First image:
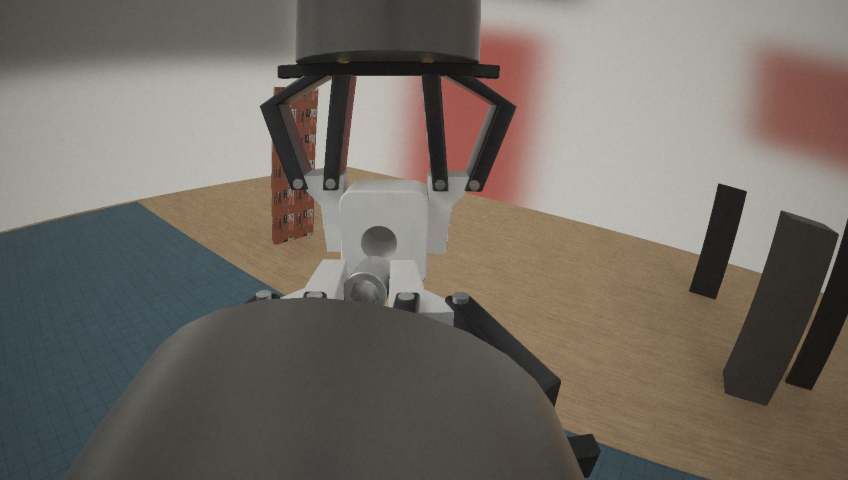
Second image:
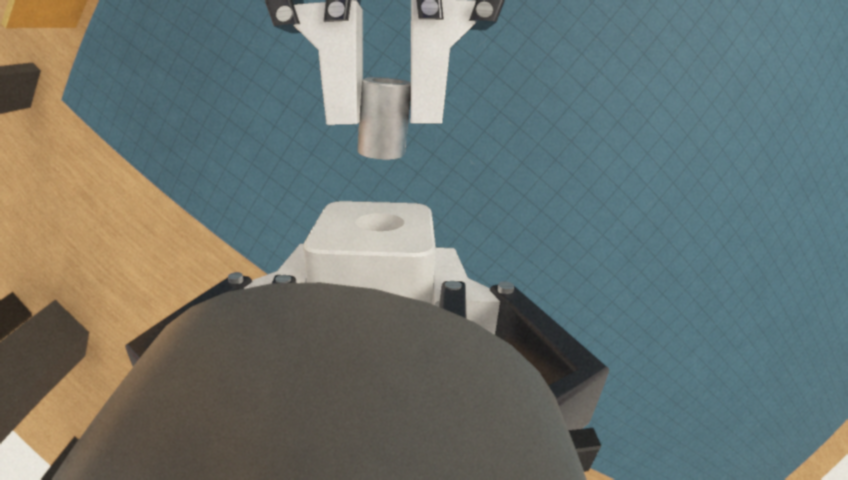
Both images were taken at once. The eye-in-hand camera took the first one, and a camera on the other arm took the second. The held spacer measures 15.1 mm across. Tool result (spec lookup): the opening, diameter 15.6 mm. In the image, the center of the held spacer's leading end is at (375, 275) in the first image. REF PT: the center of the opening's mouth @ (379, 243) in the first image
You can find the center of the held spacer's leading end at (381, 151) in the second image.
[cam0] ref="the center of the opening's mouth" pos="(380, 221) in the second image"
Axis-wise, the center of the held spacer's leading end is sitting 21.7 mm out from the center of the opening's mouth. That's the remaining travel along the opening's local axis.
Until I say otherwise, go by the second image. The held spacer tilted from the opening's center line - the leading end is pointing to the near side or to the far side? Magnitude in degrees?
7° to the far side

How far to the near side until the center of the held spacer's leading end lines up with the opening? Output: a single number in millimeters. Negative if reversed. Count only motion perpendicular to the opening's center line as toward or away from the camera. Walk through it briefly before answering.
The second image: leading end at (381, 151), opening at (380, 221)
The first image: leading end at (375, 275), opening at (379, 243)
Let g be the gap along the axis, d the offset away from the second image's camera, and s the offset to the right in the second image
s ≈ 0.2 mm
In the second image it looks 22.2 mm out along the axis: 0.93 g + 0.37 d = 22.2
In the first image it looks 12.1 mm out along the axis: 0.32 g + 0.9 d + 0.3 s = 12.1
Solving: g = 21.6 mm, d = 5.7 mm
=> 5.7

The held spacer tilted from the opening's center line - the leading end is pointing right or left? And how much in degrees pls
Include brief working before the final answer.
Leading end at (381, 151)
20 mm back along its center line: (386, 88)
If it were straight, that would be at (382, 87)
The difference has a component of 4.2 px right
At about 3.31 px/mm, that's 4.2 / 3.31 = 1.3 mm
Its back end leans asin(1.3 / 20) = 4° that way, so its leading end points left
=> 4° left

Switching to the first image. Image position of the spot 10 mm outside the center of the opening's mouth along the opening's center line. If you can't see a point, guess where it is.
(376, 251)

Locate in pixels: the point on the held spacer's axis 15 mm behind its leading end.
(368, 287)

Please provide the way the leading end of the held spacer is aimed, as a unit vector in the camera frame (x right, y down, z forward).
[0.05, -0.18, 0.98]

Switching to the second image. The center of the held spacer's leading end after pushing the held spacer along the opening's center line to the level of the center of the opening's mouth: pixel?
(380, 215)

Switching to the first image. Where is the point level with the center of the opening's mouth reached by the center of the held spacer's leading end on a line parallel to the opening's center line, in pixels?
(379, 255)

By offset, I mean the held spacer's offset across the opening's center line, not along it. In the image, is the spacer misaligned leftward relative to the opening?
No

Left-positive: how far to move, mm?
1.6 mm
